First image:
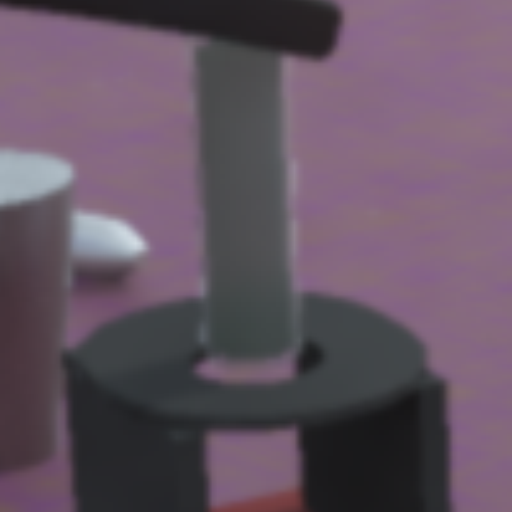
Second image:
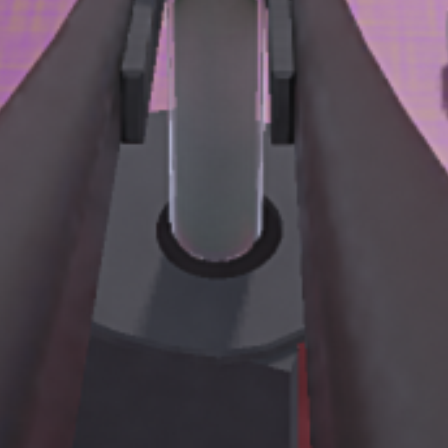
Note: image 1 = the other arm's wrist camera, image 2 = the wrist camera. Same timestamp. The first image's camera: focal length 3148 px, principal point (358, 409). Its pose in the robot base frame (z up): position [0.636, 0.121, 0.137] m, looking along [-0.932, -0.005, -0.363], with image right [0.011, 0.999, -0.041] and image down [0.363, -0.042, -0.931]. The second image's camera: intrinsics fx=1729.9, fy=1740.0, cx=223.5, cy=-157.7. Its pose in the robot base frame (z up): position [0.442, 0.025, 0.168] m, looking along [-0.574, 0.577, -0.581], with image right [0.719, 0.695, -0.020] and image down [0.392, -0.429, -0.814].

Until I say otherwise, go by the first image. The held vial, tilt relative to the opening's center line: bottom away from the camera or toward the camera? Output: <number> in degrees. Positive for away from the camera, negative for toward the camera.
1.2
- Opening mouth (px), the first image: (257, 358)
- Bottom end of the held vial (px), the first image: (253, 356)
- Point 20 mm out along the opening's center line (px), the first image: (246, 156)
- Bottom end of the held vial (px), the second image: (216, 229)
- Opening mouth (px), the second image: (219, 228)
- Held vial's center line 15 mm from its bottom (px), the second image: (216, 124)
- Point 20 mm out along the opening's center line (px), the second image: (214, 85)
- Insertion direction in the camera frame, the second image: [0.02, 0.81, 0.58]
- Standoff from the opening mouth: 0.2 mm
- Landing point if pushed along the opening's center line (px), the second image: (216, 231)
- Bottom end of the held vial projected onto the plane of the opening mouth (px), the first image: (253, 358)
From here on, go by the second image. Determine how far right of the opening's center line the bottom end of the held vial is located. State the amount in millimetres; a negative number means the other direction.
-0.3
